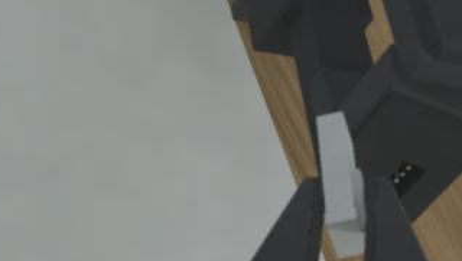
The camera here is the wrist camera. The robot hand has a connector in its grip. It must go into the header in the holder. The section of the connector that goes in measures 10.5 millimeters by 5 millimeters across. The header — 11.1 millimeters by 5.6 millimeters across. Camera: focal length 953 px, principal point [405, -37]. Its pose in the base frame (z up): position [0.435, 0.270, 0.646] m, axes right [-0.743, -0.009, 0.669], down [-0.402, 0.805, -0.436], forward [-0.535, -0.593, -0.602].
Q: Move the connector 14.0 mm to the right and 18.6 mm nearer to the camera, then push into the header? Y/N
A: No. That move goes the wrong way. Tilt the connector's back end 8.7° to the left and 4.0° nearer to the camera, pivoting on its leading end. Twist it 38.9° clockwise, as seen from its back end. Move the connector 14.0 mm to the right and 18.6 mm further from the camera. Then push it straight in.

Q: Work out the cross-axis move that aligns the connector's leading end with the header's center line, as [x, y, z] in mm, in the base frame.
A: [-22.2, 4.7, -5.0]

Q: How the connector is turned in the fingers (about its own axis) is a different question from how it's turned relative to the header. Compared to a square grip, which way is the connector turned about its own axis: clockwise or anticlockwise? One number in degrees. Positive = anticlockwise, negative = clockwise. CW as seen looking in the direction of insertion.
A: 7.9

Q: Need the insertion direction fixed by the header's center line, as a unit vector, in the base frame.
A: [-0.16, -0.97, -0.19]

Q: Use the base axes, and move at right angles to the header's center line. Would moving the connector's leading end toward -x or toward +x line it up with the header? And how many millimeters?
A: -x, 22.2 mm

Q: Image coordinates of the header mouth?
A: [402, 180]

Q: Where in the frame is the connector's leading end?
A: [334, 129]

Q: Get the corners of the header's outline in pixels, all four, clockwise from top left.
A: [404, 161], [427, 170], [400, 198], [377, 190]

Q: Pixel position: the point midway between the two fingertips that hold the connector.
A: [347, 186]

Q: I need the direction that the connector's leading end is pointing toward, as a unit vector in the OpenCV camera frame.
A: [-0.15, -0.68, 0.72]

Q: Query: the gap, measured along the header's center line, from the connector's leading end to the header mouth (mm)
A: 2.8 mm

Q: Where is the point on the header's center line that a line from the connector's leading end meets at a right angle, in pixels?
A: [402, 191]
